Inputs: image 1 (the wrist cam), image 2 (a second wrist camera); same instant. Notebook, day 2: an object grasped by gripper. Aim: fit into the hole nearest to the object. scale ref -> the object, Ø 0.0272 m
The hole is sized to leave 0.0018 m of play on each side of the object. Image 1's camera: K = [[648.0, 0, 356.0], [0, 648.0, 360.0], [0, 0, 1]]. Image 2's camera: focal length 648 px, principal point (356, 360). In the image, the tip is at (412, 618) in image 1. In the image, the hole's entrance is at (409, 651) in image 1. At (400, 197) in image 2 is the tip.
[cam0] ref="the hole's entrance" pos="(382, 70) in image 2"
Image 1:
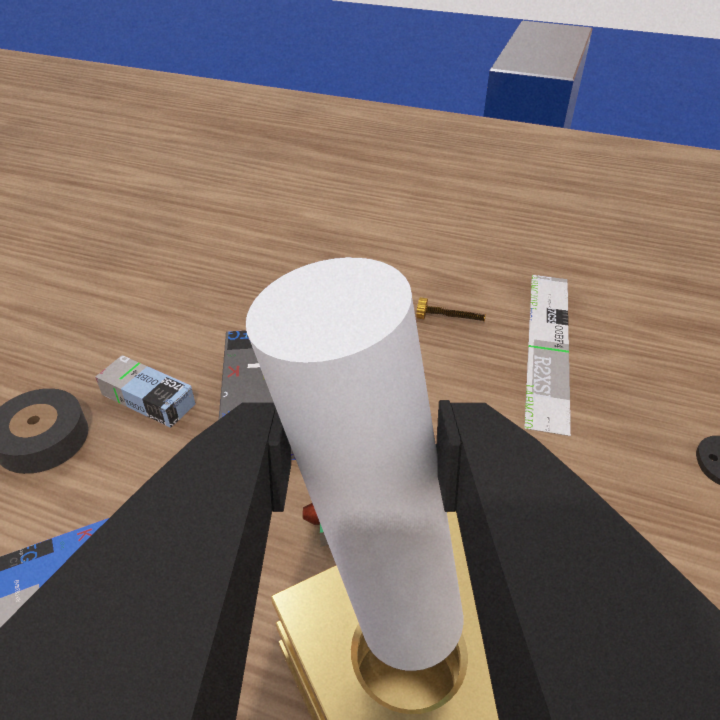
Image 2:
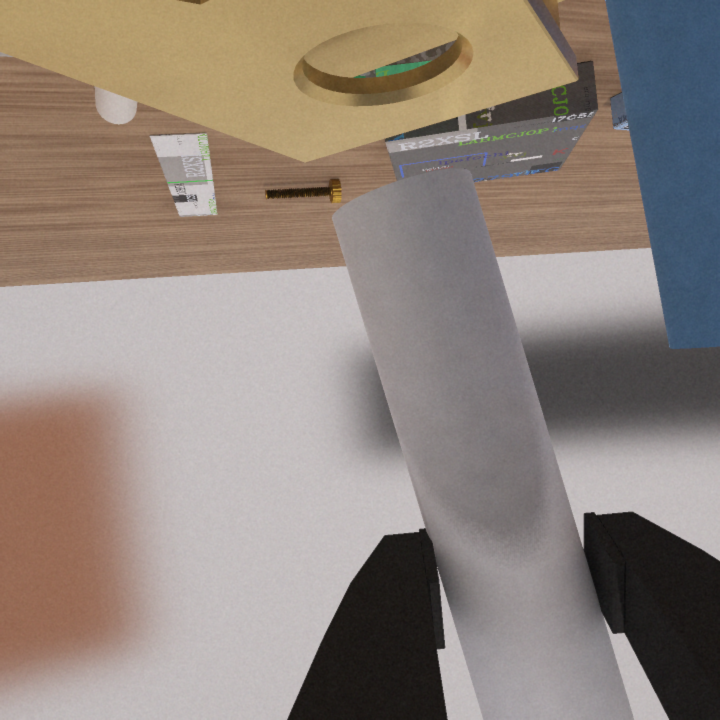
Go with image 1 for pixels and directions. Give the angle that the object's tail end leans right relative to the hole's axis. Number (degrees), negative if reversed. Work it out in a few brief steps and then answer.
Tip at (412, 618)
50 mm back along its center line: (382, 508)
If it were straight, that would be at (425, 508)
The difference has a component of 43.0 px left
At about 4.66 px/mm, that's 43.0 / 4.66 = 9.2 mm
Its tail end leans asin(9.2 / 50) = 11° that way, so its tip points right
Final answer: -11
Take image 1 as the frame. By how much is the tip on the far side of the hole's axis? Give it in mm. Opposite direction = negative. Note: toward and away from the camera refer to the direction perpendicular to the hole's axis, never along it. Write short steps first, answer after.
Image 1: tip at (412, 618), hole at (409, 651)
Image 2: tip at (400, 197), hole at (382, 70)
Let g be the gap along the axis, d the offset away from image 1's camera, and s the offset to the right in image 1
s ≈ -0.3 mm
In image 1 it looks 8.1 mm out along the axis: 0.4 g + 0.91 d = 8.1
In image 2 it looks 22.3 mm out along the axis: 0.92 g + 0.39 d - 0.09 s = 22.3
Solving: g = 25.1 mm, d = -2.1 mm
Final answer: -2.1
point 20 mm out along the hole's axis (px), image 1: (413, 619)
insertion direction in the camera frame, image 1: [0.00, 0.74, 0.67]
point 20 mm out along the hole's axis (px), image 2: (393, 173)
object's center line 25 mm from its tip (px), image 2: (439, 324)
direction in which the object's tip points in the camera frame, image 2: [-0.29, -0.96, -0.01]
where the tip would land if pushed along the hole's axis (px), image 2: (386, 64)
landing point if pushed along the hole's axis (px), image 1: (407, 659)
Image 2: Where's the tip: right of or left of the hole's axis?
right
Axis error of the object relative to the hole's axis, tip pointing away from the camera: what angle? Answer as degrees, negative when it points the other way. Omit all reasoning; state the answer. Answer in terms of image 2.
-1
